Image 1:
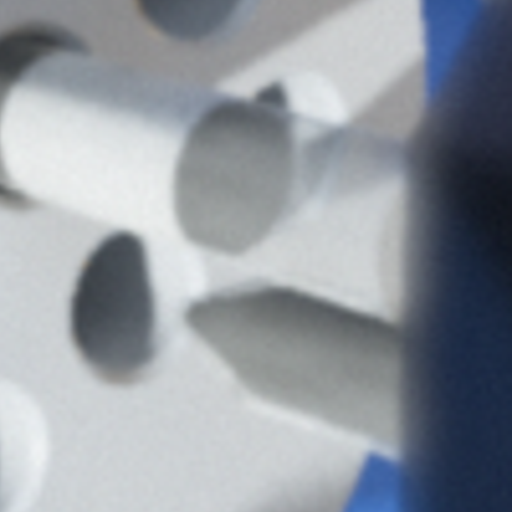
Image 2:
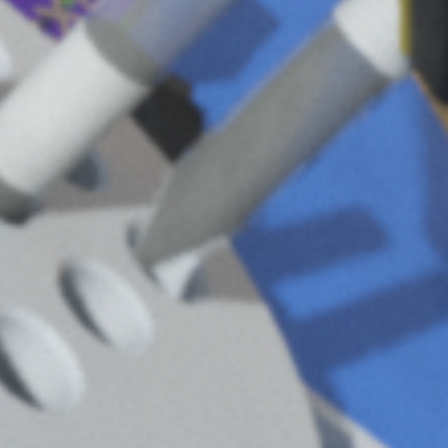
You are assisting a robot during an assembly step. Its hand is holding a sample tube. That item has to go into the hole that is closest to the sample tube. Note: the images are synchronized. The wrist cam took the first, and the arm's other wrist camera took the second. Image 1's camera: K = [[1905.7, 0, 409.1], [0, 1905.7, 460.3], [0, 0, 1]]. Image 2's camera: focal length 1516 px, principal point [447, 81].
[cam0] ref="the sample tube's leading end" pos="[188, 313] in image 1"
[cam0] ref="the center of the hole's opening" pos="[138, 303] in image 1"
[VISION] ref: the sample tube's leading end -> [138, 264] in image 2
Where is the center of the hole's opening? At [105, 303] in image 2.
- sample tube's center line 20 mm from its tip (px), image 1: [373, 372]
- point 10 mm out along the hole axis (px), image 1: [219, 334]
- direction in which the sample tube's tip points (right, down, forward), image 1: [-0.76, -0.26, 0.60]
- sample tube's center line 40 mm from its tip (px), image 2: [383, 31]
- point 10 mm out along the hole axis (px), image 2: [162, 249]
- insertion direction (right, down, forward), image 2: [-0.71, 0.66, 0.23]
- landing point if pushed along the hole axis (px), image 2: [103, 298]
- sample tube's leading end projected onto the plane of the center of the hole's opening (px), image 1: [137, 294]
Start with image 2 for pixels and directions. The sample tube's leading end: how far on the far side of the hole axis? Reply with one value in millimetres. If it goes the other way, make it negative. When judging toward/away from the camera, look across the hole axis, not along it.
0
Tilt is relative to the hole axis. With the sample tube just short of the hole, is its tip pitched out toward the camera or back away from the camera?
Out toward the camera
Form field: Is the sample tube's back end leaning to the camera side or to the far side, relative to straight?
The back end leans 3° to the far side.
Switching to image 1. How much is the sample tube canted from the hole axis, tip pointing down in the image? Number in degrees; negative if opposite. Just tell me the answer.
2
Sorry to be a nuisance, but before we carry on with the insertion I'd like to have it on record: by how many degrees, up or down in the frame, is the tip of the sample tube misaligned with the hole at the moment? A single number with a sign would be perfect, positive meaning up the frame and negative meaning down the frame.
-2°
